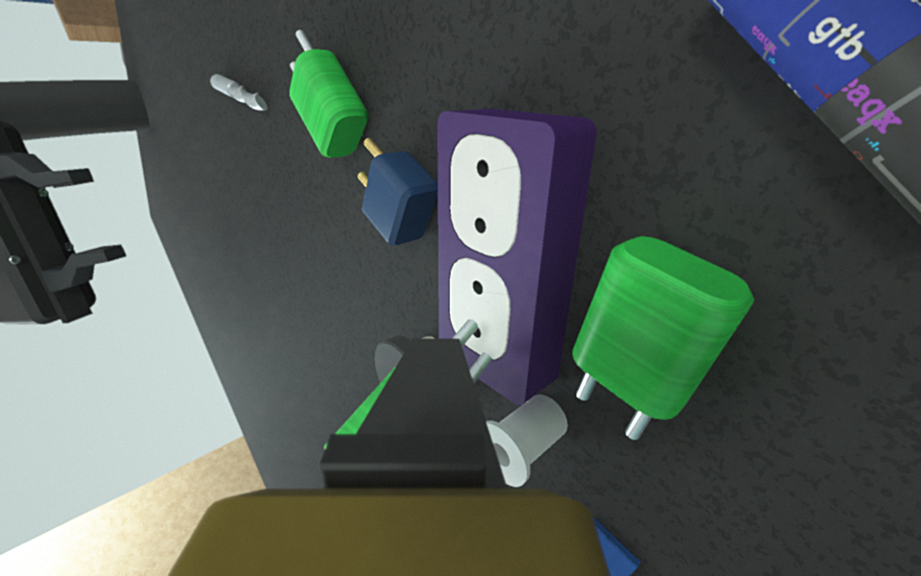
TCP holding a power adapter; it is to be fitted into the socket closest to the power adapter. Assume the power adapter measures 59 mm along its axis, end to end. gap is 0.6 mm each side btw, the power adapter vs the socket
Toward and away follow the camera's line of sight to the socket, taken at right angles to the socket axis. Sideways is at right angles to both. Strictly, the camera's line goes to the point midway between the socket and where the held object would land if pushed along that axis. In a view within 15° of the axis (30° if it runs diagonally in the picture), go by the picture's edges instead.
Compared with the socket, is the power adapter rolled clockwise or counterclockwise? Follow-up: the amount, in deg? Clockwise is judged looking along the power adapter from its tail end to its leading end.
2 degrees counterclockwise

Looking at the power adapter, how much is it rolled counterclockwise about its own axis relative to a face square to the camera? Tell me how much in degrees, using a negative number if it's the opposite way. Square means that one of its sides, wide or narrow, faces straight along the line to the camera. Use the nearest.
+35

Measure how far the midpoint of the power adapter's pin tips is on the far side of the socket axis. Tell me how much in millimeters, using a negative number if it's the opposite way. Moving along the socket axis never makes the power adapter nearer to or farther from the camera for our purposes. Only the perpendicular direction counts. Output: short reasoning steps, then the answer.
Leading end at (481, 339), socket at (476, 310)
Gap along the axis ≈ 9.0 mm
Pushed straight in, it lands at (498, 330)
Its miss has a component of 10.5 px towards the camera
Scale that way ≈ 1.72 px/mm
Offset = 10.5 / 1.72 = 6.1 mm
=> -6.1

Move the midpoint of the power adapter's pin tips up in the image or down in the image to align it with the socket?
up

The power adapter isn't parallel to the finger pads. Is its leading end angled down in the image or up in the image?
up

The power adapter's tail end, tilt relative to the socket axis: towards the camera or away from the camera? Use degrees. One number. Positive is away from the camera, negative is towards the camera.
+14

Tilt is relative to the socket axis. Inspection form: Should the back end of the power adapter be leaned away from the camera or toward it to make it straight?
The back end should be leaned 14° toward the camera.
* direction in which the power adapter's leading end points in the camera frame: [0.61, -0.67, 0.42]
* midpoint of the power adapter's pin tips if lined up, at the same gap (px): (459, 318)
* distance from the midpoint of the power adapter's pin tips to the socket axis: 11.9 mm
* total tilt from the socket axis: 25 degrees
